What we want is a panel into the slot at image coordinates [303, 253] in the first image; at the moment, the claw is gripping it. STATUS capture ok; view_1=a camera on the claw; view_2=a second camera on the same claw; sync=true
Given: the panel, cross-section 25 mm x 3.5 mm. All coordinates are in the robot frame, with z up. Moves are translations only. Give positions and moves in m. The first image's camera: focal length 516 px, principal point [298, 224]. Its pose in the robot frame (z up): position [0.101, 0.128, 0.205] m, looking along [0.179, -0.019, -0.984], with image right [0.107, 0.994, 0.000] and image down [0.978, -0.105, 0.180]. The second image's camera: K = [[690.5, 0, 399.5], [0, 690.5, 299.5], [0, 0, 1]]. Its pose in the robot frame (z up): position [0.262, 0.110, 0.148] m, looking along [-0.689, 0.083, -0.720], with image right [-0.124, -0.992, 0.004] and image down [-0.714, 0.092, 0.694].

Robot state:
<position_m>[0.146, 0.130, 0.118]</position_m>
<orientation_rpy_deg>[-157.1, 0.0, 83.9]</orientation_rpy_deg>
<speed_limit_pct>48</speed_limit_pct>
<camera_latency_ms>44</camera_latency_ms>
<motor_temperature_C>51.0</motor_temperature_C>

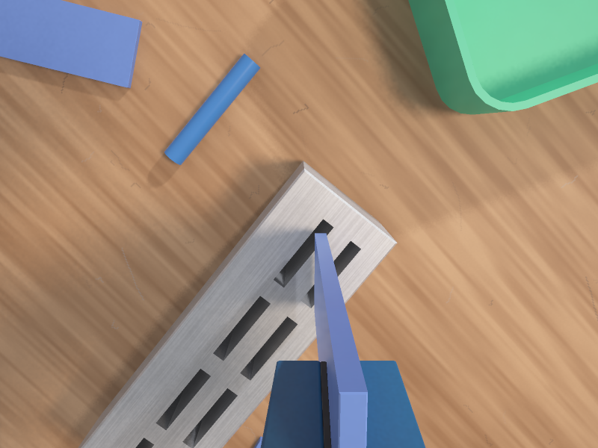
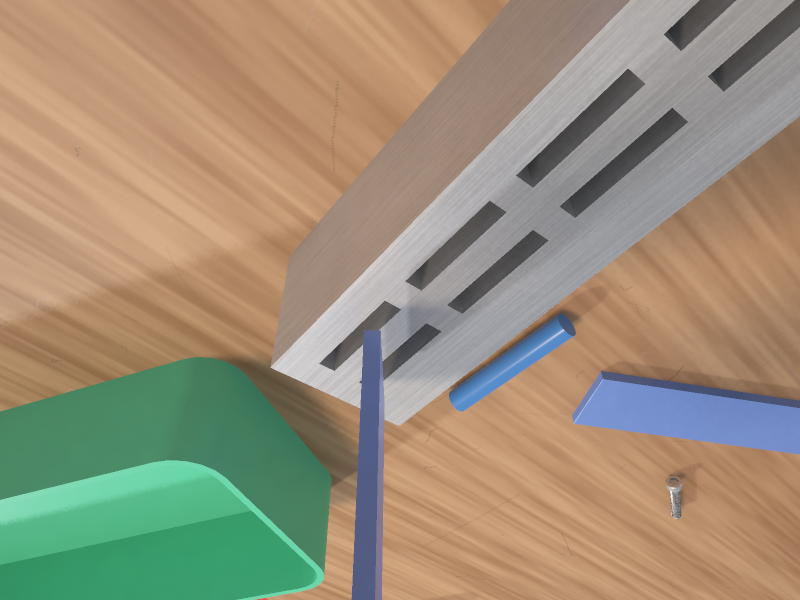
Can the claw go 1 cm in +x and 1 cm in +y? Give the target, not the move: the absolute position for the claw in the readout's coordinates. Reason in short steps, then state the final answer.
Now at [0.146, 0.130, 0.118]
Move by [0.010, 0.010, 0.000]
x: 0.146 + 0.010 = 0.156
y: 0.130 + 0.010 = 0.140
z: 0.118 + 0.000 = 0.118
=> [0.156, 0.140, 0.118]
